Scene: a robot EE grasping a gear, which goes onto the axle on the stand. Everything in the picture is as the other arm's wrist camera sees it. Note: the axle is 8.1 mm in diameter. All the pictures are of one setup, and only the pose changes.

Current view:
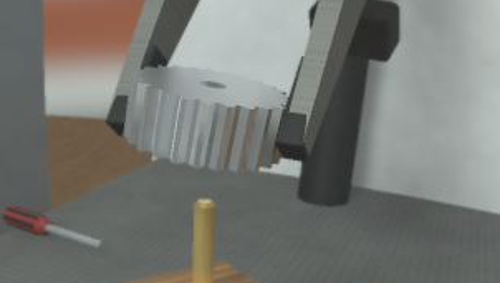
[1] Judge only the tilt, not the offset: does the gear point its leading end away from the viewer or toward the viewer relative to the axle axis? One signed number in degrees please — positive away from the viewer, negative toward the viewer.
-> 5.0
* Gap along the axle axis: 0.0251 m

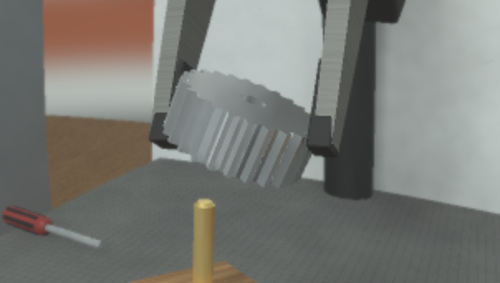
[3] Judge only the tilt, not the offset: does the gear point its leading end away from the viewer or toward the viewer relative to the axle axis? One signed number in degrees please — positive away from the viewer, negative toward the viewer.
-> 8.6
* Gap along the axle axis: 0.0187 m

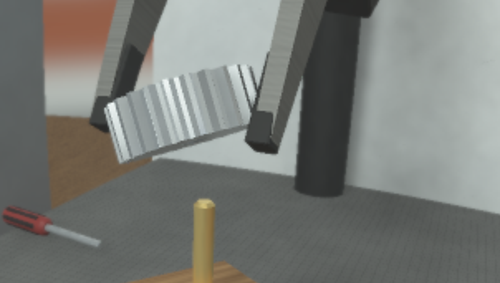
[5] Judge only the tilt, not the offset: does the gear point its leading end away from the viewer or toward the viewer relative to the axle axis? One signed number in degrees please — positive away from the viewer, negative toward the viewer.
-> -15.6
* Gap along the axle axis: 0.0227 m

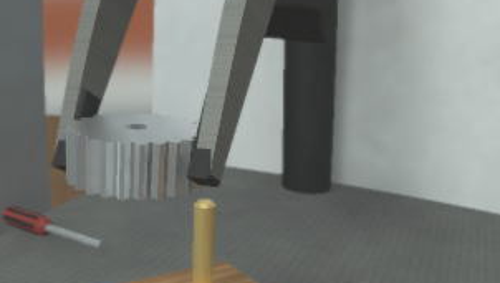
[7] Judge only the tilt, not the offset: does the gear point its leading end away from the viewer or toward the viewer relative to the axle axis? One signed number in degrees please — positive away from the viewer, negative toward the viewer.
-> 1.8
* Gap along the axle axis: 0.0042 m

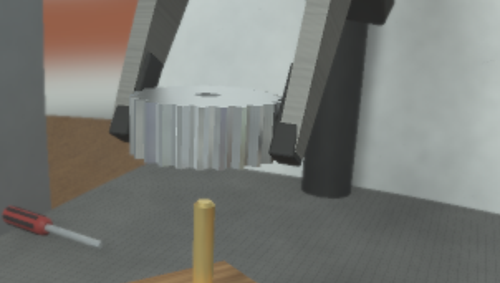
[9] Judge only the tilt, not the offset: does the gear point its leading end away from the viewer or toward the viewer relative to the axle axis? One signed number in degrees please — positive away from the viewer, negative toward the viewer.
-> 0.0
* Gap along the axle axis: 0.0196 m

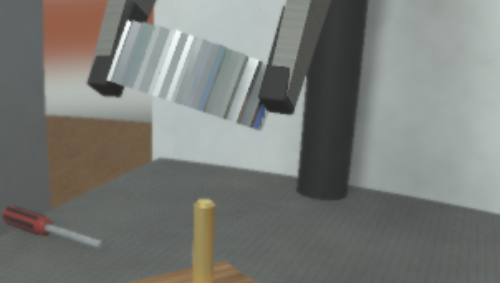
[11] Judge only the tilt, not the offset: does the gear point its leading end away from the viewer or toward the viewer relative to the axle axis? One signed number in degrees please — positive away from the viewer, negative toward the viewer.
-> -8.5
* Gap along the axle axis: 0.0385 m

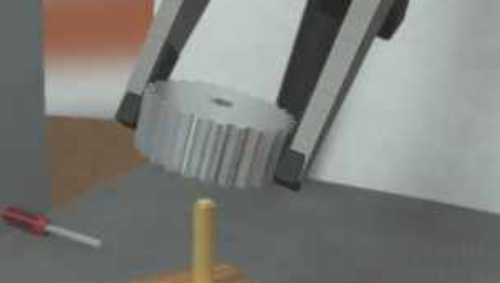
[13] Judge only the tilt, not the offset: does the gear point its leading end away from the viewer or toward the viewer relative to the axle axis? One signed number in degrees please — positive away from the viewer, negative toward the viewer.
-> 5.9
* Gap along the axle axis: 0.0175 m
